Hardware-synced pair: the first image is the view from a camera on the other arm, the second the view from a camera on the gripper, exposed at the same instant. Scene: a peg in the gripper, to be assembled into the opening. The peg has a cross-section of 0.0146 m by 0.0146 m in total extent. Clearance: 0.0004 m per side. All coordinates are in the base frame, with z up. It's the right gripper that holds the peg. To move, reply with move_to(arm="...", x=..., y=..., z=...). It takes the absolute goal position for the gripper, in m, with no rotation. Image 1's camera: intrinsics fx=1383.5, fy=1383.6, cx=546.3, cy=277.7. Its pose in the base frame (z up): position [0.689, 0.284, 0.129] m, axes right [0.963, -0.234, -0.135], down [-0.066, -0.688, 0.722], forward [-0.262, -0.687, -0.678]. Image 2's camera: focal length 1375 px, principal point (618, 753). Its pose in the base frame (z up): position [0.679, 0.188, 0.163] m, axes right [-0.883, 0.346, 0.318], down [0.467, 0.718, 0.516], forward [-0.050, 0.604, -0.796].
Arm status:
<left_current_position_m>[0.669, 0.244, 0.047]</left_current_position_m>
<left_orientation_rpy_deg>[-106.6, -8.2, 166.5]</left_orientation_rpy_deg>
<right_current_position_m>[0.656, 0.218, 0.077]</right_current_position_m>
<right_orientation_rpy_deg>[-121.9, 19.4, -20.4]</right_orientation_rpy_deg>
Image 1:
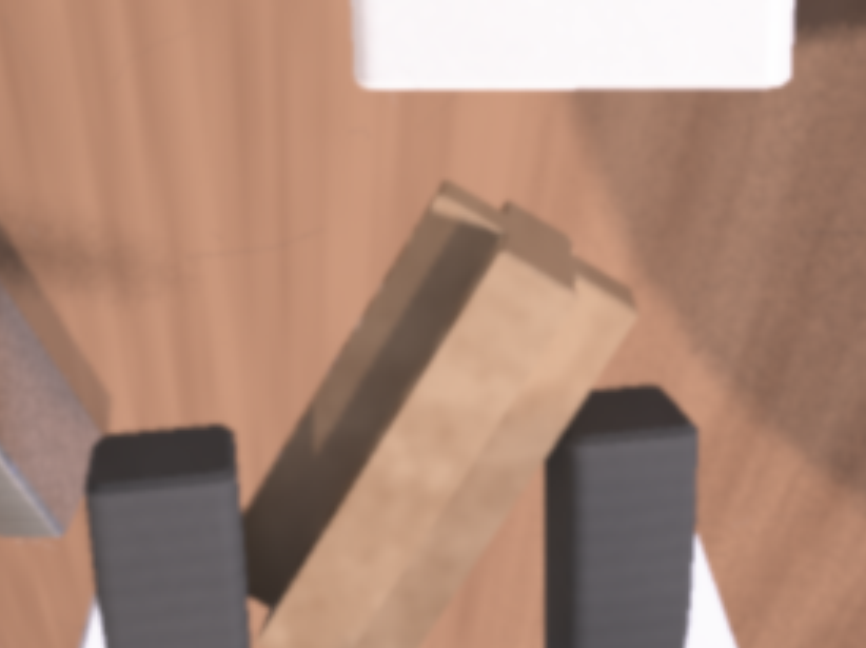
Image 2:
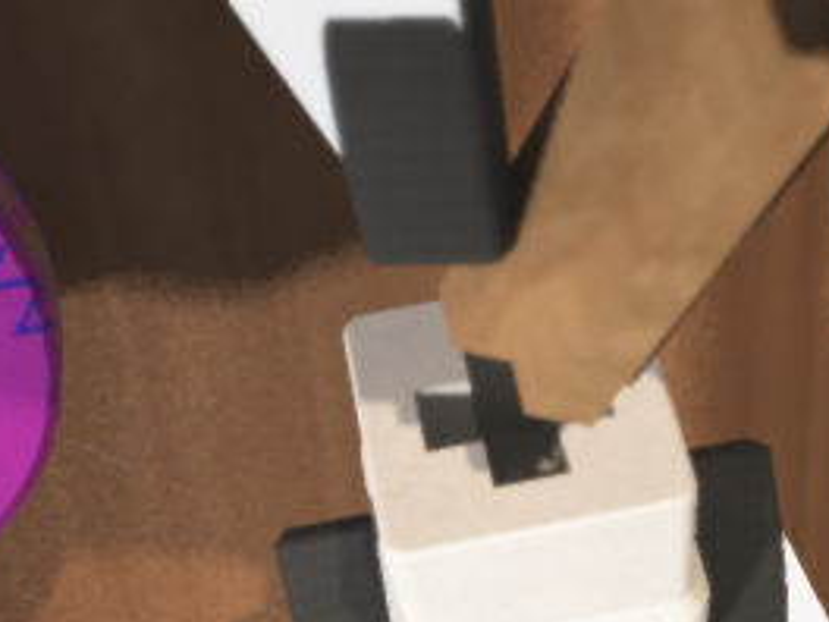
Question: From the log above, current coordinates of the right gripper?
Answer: [0.656, 0.218, 0.077]
